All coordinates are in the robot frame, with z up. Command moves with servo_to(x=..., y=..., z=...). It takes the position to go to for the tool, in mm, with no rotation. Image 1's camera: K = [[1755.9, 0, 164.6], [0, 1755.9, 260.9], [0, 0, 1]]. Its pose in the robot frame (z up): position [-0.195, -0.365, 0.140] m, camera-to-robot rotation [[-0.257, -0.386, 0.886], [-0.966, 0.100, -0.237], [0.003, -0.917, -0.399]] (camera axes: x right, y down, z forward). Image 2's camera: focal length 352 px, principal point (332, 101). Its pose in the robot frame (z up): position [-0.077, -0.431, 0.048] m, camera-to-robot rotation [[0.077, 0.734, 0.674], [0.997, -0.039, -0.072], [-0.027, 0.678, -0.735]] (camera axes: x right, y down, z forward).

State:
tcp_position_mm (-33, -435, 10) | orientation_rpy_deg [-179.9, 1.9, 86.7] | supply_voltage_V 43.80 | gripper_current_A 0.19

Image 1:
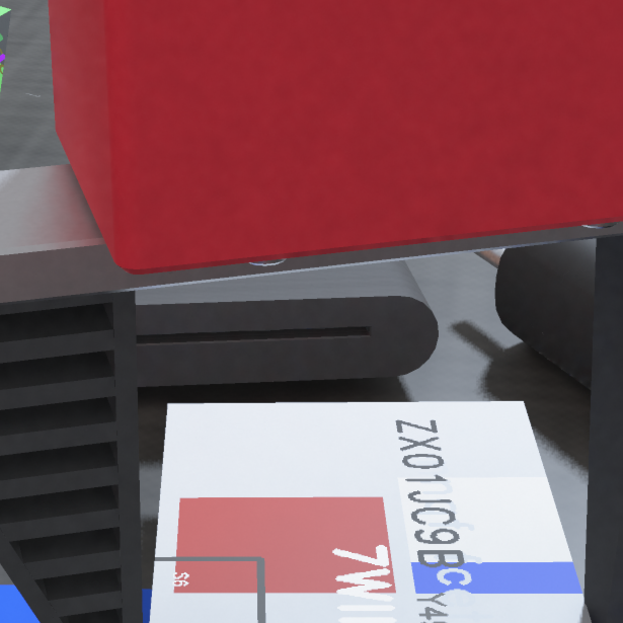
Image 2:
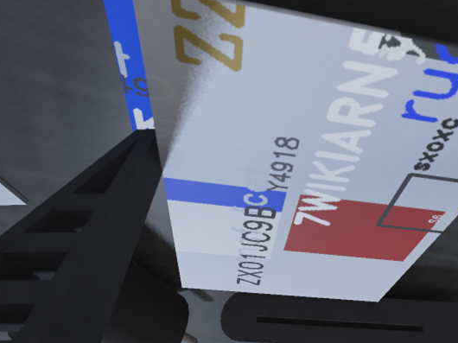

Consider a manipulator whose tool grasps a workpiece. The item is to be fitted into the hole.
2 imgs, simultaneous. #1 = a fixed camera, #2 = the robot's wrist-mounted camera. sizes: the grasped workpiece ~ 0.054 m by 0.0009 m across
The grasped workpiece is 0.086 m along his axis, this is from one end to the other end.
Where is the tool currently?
(-33, -435, 10)
